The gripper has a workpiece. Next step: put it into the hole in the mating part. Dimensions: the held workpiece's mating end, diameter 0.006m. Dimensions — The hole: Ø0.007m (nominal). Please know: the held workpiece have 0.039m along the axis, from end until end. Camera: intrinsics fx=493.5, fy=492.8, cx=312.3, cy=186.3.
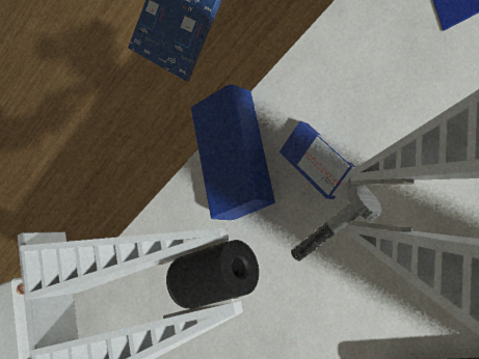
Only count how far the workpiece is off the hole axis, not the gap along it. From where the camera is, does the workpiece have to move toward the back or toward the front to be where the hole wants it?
front
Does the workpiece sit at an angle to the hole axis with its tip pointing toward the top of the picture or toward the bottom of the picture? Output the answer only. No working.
Down
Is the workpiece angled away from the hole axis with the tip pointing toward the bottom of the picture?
Yes
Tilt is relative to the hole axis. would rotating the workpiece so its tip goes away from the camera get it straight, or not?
yes
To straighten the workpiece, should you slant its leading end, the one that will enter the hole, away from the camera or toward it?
away
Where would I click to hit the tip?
[295, 255]
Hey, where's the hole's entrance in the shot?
[240, 267]
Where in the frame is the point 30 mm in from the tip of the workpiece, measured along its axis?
[350, 213]
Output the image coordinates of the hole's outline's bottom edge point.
[243, 277]
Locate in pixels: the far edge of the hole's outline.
[246, 265]
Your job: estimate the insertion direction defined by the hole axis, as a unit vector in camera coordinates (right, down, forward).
[-0.81, 0.29, 0.51]
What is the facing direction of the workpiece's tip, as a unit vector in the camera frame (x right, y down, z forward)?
[-0.69, 0.59, 0.42]
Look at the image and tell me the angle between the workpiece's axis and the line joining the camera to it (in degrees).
58.7°
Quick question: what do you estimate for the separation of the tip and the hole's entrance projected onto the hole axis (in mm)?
2 mm
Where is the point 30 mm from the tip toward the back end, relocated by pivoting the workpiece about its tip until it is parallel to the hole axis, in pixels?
[360, 237]
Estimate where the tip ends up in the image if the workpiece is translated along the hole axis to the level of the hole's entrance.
[292, 256]
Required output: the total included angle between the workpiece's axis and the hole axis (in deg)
19.0°
